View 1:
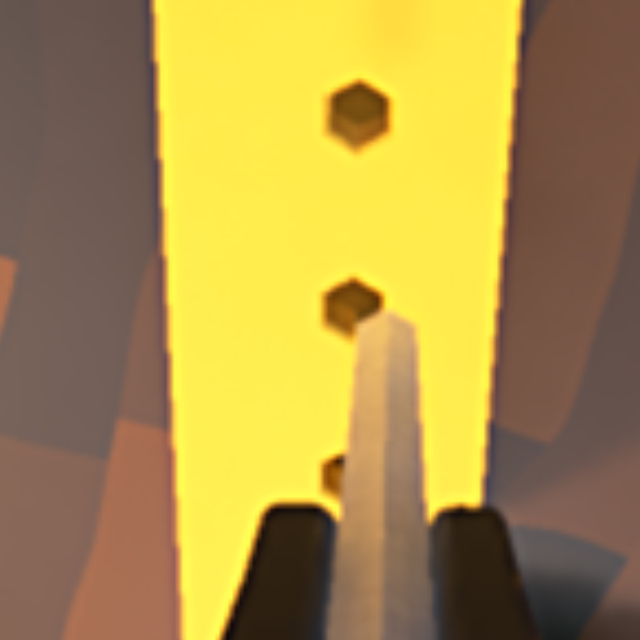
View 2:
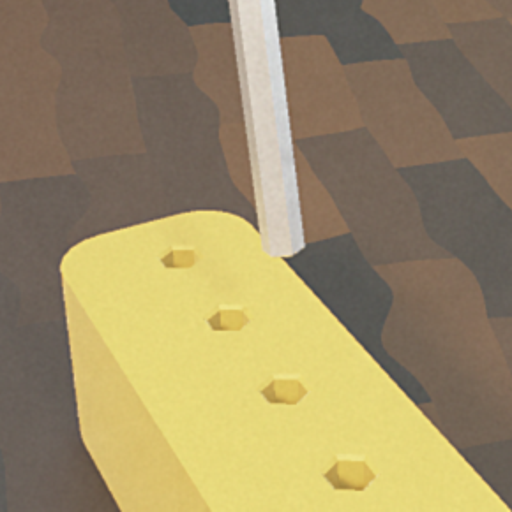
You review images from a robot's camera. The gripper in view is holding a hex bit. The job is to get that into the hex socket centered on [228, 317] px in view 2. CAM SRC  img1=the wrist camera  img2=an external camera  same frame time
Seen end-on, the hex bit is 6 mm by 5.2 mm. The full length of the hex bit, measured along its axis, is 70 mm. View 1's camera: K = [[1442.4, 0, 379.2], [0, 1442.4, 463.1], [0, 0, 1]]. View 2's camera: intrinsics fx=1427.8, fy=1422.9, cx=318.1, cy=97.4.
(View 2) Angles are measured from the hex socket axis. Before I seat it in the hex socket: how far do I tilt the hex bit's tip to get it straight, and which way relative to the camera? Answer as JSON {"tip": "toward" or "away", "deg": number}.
{"tip": "away", "deg": 10}
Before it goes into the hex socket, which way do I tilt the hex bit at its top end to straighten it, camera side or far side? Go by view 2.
Camera side
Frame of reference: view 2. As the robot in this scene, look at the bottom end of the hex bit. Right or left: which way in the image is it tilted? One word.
right
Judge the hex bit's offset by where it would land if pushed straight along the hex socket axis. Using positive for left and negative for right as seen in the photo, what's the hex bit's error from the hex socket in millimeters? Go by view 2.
-8.5 mm
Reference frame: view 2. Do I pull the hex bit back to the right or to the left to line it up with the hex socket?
left
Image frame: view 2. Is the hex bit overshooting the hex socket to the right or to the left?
right
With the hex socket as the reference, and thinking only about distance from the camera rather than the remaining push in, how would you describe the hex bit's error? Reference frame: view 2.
Closer to the camera than the target
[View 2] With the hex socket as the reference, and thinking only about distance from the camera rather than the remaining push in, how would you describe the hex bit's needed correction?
Further from the camera
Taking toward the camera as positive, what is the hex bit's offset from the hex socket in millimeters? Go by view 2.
11.9 mm
